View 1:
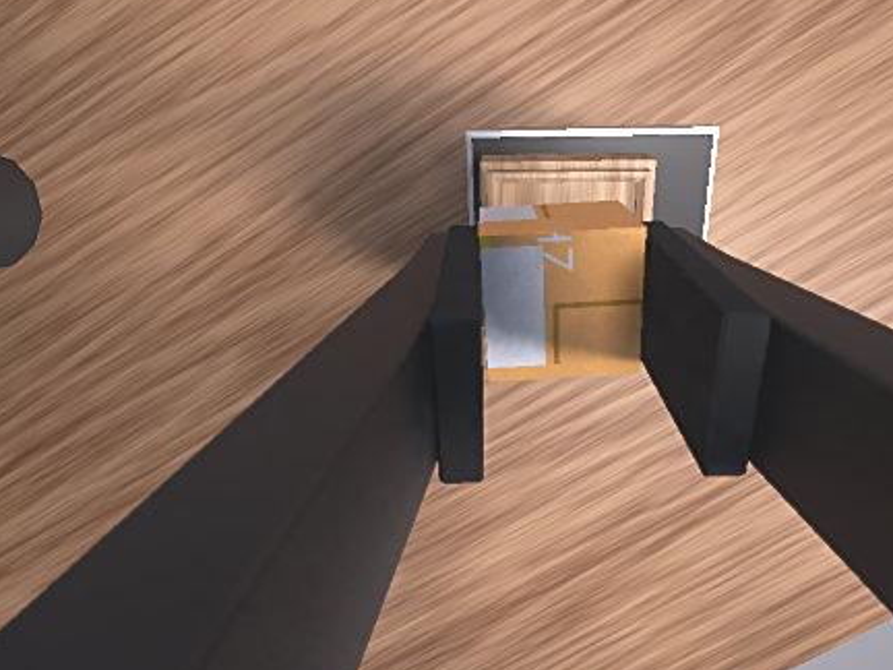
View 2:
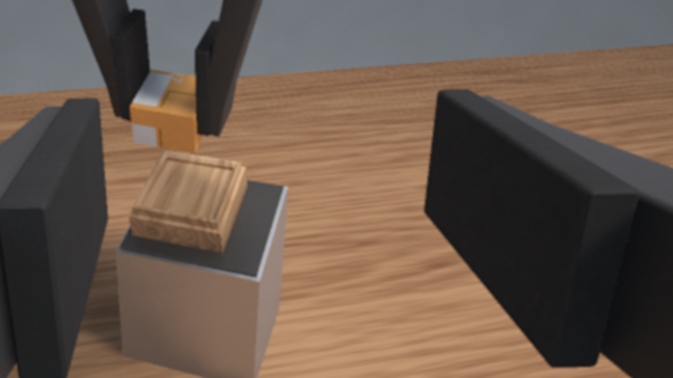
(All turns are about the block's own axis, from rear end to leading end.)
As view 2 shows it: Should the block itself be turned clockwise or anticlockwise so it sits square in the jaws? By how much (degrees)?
Clockwise, 1.9°
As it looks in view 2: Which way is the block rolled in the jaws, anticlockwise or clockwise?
Anticlockwise
